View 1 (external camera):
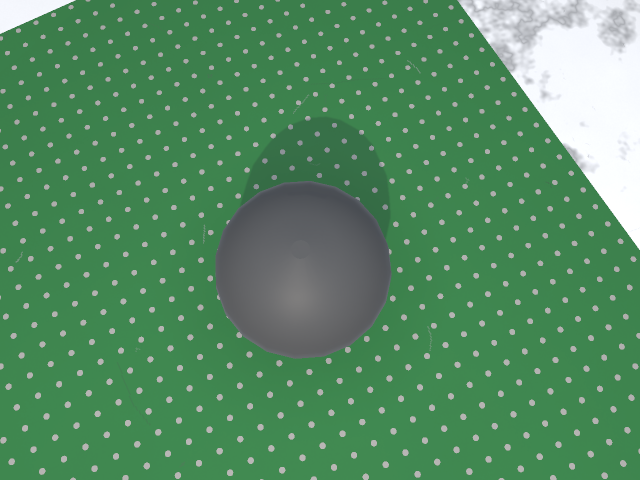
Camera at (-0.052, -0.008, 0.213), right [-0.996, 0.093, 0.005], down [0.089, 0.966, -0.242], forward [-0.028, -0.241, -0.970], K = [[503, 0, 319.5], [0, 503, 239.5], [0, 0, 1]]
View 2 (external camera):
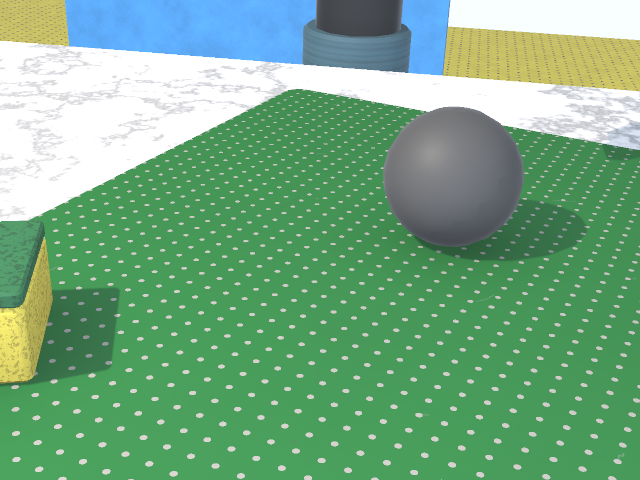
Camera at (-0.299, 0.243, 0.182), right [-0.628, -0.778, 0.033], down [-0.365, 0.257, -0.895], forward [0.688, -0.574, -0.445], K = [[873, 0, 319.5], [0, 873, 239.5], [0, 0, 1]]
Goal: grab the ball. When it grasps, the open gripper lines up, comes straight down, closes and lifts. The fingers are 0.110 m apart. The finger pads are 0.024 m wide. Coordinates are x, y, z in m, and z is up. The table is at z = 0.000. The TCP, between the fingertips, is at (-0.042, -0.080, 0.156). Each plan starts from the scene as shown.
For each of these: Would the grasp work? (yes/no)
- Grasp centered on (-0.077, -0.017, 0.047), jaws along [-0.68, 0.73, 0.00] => no
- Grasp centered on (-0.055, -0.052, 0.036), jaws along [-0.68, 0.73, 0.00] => yes
